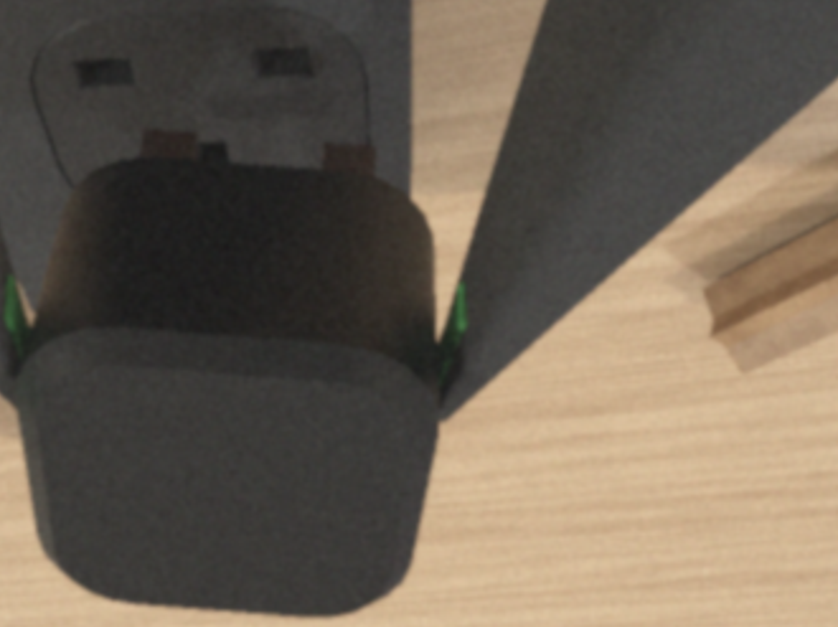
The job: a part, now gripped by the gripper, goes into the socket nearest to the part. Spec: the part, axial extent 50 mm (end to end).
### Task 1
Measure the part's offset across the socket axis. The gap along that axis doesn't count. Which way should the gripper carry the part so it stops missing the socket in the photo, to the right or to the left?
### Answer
It should carry it to the left.
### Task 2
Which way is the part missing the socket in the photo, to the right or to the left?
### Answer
It's missing it to the right.
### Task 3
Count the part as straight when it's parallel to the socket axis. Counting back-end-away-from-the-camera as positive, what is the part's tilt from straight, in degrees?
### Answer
-14 degrees
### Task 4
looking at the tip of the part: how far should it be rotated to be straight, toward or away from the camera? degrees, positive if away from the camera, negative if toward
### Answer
-14°
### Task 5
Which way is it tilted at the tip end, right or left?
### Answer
right
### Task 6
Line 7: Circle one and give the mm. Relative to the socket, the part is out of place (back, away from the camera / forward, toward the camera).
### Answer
Back, away from the camera, 4 mm
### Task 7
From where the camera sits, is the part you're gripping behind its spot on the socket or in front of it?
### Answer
Behind
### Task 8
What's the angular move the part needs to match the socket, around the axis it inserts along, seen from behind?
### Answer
8 degrees counterclockwise
